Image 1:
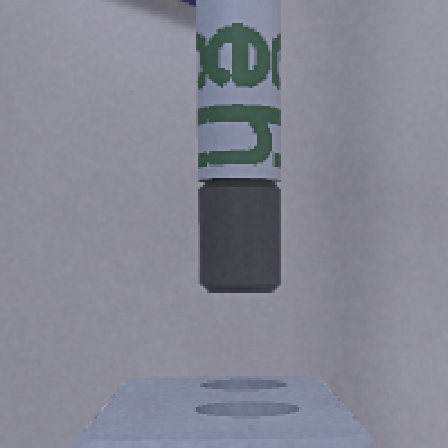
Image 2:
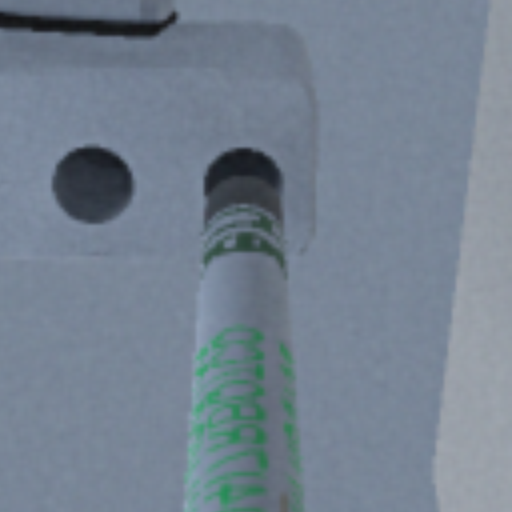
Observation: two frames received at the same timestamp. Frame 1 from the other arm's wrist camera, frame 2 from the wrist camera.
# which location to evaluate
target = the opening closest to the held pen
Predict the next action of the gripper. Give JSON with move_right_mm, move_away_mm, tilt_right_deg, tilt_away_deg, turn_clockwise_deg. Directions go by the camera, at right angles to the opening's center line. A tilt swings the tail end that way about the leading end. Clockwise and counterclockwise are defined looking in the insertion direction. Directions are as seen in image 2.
{"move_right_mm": 0.0, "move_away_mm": 0.3, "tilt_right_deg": 0, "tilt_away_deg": 0, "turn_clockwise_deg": 0}
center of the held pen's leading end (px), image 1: [240, 292]
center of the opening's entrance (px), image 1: [243, 384]
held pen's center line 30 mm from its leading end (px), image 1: [238, 24]
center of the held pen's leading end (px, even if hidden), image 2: [243, 210]
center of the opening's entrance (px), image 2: [243, 186]
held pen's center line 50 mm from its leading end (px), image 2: [244, 371]
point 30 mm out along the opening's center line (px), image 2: [243, 265]
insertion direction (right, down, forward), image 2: [-0.09, -0.38, 0.92]
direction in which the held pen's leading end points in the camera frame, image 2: [-0.09, -0.38, 0.92]
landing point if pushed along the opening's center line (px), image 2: [243, 184]
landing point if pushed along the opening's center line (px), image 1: [241, 384]
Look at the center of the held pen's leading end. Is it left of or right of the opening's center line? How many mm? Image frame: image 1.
0 mm
